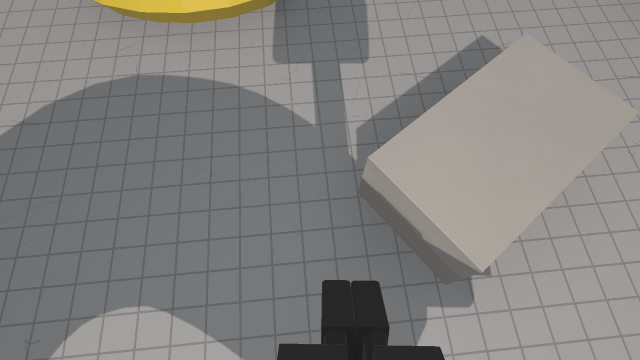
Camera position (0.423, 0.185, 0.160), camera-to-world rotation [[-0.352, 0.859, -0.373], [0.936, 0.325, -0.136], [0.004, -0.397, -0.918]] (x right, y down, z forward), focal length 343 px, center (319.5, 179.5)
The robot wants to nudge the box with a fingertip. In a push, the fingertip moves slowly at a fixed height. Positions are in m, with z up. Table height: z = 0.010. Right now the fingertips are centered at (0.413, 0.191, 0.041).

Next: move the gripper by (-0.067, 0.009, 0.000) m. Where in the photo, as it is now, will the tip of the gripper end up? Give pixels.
(424, 144)

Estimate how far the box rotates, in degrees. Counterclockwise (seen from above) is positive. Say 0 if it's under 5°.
-16

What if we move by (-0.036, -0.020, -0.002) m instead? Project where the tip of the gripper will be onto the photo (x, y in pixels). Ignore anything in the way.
(328, 189)

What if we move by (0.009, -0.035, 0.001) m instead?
(239, 291)
